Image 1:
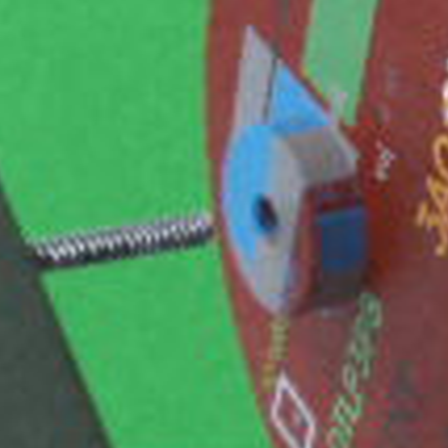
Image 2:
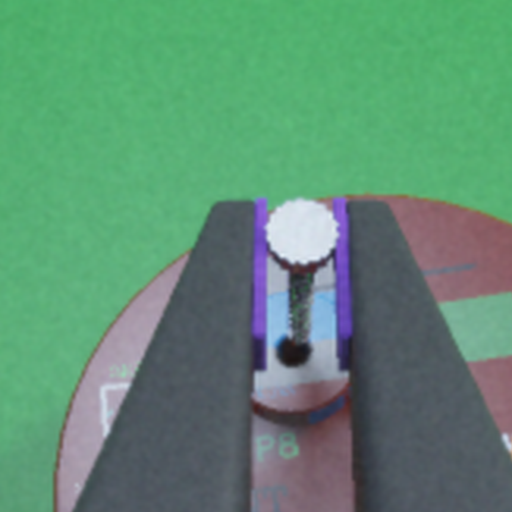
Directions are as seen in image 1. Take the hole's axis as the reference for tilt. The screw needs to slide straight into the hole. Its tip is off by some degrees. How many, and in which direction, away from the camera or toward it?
3 degrees, away from the camera.
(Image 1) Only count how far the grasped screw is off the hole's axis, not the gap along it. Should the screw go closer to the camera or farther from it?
Farther
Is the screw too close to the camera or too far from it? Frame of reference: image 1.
Too close
